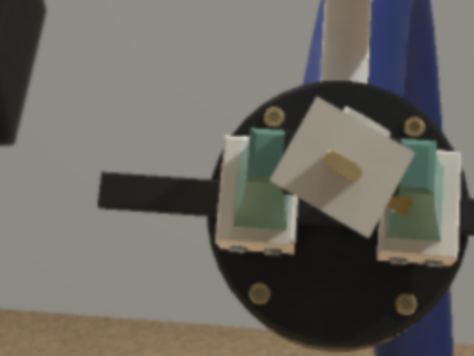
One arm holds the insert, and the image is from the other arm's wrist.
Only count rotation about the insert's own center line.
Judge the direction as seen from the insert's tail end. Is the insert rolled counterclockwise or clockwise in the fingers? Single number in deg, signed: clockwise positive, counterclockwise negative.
-26
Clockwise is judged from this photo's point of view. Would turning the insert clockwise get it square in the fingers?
no
